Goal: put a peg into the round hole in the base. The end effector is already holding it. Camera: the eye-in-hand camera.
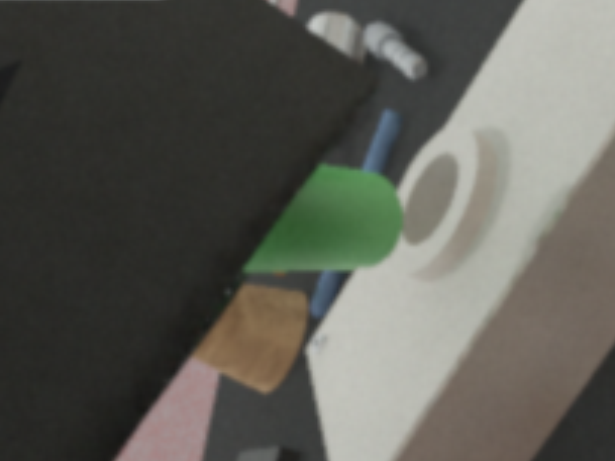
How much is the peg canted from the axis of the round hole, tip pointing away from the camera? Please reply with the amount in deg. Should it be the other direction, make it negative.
33
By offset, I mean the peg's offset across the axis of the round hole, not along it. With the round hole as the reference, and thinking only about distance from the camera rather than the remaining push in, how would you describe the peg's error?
Closer to the camera than the target
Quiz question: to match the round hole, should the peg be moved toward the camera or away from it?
Away from it
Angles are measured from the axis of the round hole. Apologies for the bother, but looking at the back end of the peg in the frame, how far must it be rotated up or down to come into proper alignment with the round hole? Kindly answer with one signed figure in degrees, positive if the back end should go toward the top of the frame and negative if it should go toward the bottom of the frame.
+11°
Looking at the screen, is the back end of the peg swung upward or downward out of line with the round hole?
downward
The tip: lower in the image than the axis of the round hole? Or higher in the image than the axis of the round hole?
lower
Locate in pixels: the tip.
(363, 220)
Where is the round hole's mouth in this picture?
(429, 198)
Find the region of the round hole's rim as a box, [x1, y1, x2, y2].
[401, 152, 458, 245]
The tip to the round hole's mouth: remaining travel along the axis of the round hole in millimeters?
15.5 mm
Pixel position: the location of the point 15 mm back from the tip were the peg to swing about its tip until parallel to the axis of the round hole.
(269, 182)
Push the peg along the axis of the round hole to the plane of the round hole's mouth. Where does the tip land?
(447, 254)
